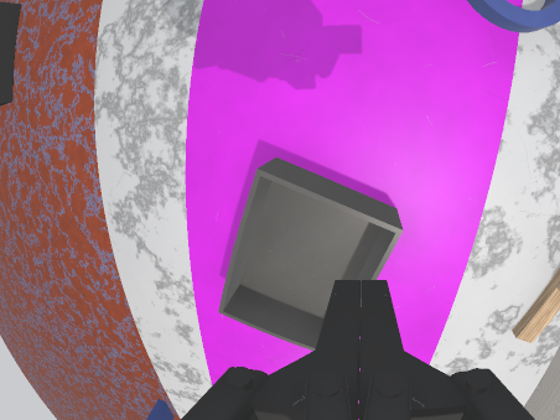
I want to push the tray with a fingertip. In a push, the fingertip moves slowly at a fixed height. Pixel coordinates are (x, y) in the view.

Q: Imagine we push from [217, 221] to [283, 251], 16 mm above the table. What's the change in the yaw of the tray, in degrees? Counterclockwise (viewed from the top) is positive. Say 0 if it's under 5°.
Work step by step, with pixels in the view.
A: In the view, it goes mostly right.
The center of mass is at [304, 259].
The push's line passes through the center of mass.
Pushing right, through the center of mass, slides it with almost no turn.
Answer: 0
